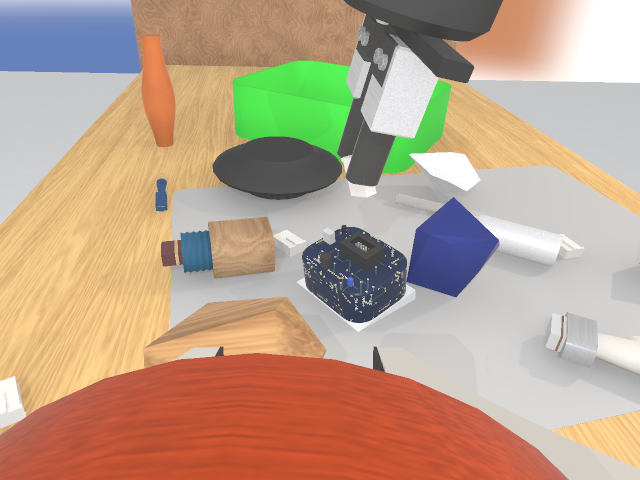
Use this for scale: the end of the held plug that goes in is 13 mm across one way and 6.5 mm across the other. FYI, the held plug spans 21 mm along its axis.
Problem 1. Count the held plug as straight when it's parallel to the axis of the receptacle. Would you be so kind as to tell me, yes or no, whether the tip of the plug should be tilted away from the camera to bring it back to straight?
Yes

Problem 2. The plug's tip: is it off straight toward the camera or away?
Toward, by 17°.

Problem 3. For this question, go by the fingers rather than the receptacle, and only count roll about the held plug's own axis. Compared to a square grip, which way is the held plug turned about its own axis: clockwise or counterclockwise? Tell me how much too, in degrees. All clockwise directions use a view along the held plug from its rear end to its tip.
31° counterclockwise

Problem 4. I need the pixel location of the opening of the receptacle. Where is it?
(362, 243)

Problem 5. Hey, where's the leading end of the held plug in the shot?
(363, 194)

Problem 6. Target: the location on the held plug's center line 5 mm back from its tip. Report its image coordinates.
(361, 185)

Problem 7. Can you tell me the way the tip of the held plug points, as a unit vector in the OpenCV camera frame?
[0.25, 0.91, 0.32]

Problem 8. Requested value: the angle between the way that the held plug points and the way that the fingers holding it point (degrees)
33

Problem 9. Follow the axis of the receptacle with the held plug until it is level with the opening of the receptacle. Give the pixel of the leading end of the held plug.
(365, 244)
